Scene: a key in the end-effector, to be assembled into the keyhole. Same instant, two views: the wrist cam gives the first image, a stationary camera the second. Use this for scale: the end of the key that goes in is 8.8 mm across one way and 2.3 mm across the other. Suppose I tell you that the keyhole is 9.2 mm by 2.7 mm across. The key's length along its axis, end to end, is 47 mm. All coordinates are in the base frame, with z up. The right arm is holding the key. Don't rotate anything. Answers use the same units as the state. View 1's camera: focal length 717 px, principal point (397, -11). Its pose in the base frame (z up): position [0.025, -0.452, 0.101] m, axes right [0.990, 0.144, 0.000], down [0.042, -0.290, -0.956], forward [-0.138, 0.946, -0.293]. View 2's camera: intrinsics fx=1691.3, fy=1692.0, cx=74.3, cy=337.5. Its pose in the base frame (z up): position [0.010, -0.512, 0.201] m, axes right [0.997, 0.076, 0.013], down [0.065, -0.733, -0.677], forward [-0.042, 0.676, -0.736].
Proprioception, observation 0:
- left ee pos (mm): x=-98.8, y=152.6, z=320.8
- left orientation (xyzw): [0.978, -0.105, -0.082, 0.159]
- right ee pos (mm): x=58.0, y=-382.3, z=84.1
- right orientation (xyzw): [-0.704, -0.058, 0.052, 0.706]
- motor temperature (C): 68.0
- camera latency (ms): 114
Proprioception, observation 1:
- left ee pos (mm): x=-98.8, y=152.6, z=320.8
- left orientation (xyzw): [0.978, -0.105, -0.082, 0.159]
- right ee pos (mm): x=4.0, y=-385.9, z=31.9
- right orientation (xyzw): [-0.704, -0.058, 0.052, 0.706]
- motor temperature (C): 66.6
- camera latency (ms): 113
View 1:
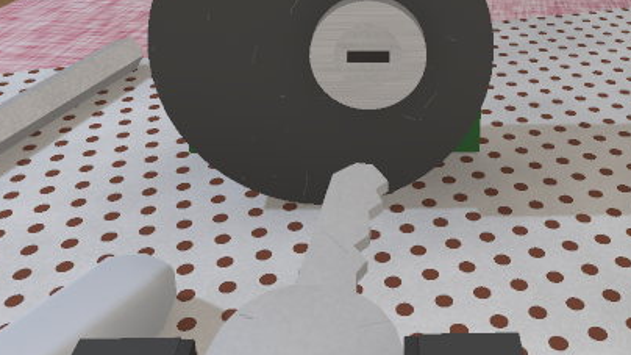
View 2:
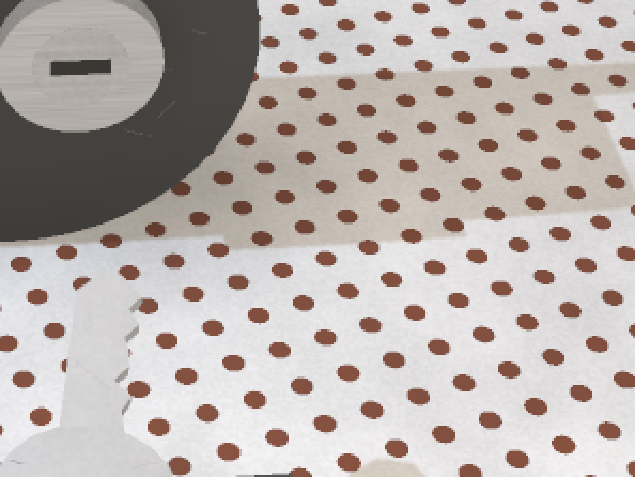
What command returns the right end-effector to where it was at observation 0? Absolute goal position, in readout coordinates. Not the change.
x=58.0, y=-382.3, z=84.1
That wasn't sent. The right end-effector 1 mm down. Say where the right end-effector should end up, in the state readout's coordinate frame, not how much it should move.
x=4.0, y=-385.9, z=30.9
